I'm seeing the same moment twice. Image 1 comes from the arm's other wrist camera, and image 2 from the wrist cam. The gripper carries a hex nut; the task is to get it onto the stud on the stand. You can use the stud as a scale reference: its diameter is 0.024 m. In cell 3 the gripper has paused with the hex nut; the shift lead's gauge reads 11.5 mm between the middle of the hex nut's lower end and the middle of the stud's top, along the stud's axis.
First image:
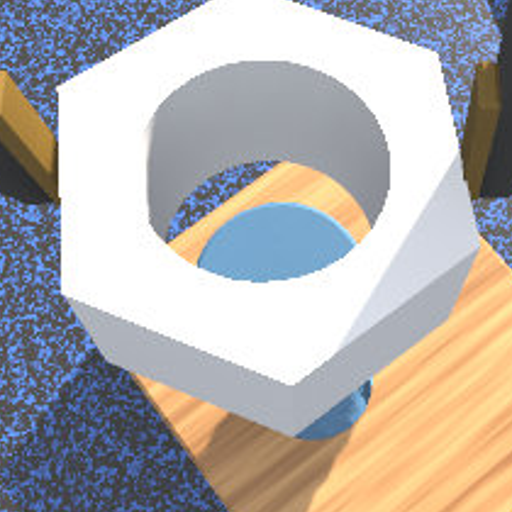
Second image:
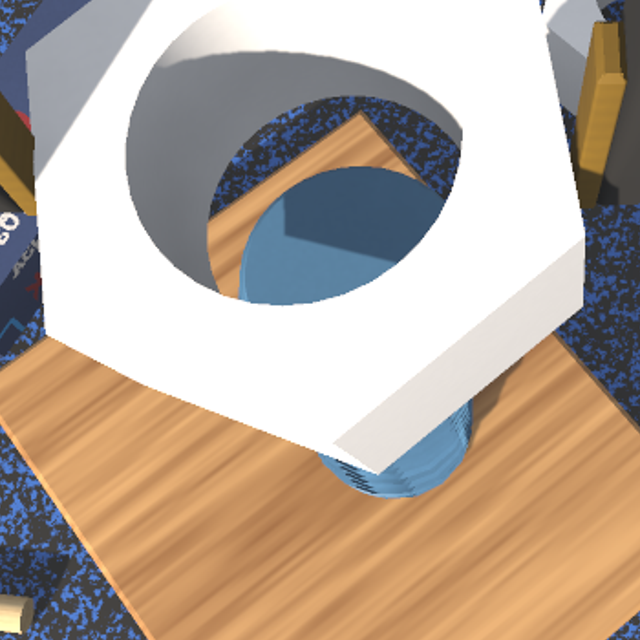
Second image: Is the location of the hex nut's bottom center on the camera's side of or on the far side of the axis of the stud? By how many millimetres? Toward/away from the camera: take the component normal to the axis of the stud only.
0 mm
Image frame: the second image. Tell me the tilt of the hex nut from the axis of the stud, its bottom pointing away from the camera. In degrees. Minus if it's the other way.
3
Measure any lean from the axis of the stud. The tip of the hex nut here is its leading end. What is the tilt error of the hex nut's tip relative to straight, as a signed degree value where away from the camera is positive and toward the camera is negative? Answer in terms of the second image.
+3°
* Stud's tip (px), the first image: [279, 282]
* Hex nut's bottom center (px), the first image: [270, 252]
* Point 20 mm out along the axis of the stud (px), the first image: [259, 225]
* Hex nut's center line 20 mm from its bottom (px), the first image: [264, 166]
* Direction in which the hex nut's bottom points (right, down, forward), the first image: [-0.06, 0.40, 0.92]
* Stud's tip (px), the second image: [356, 270]
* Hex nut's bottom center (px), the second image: [343, 225]
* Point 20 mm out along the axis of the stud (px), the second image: [335, 185]
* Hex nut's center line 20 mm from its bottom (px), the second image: [292, 140]
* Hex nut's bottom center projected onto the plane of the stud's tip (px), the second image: [354, 270]
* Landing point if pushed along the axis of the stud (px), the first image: [280, 282]
